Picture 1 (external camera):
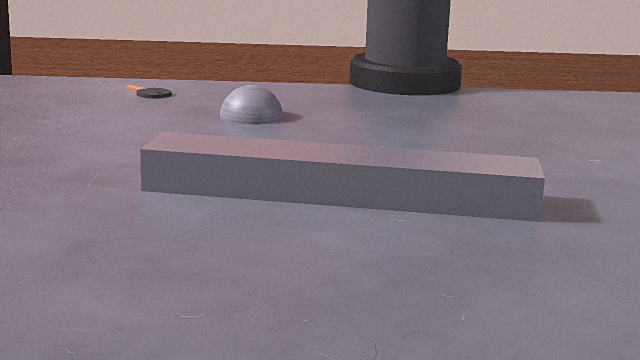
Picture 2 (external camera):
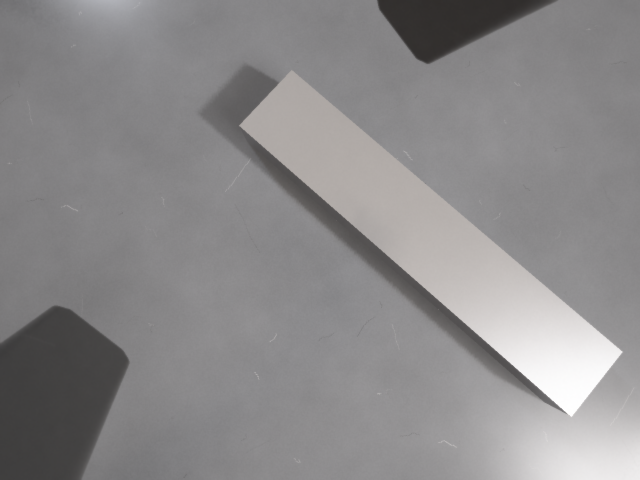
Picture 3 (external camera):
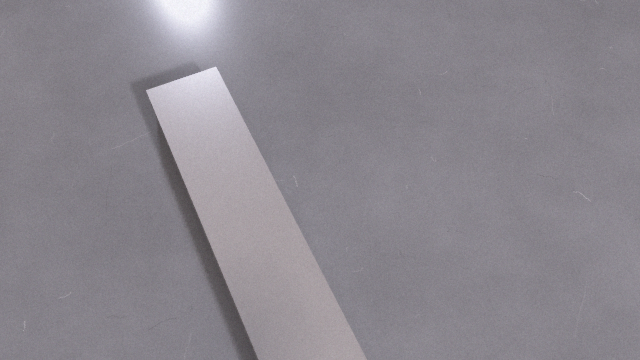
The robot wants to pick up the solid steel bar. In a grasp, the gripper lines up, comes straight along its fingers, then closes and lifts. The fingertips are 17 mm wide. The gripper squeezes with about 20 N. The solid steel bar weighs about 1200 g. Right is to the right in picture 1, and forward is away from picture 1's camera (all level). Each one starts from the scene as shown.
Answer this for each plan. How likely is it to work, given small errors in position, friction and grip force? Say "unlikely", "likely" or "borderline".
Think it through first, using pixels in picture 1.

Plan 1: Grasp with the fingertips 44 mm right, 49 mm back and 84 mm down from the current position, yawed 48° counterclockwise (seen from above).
Open fingertips: (477, 100) and (609, 135)
Their height above the table: 47 mm
Way in: clear.
Between the pads: nothing. They close 24 mm short of it.
Answer: unlikely

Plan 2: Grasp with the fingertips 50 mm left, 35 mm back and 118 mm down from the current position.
Open fingertips: (325, 194) and (351, 151)
Their height above the table: 12 mm
Way in: clear.
The fingers overlap it by 13 mm from their tips.
Width at the pads: 37 mm
Once gripped, the pads press on it head-on.
Weight: about 1200 g
Center of mass: (340, 174)
The pads can hold that.
Answer: likely

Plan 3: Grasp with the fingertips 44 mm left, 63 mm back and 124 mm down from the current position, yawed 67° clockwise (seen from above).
Open fingertips: (268, 202) and (431, 196)
Their height above the table: 7 mm
Way in: a finger hits the solid steel bar at (429, 160).
Answer: unlikely
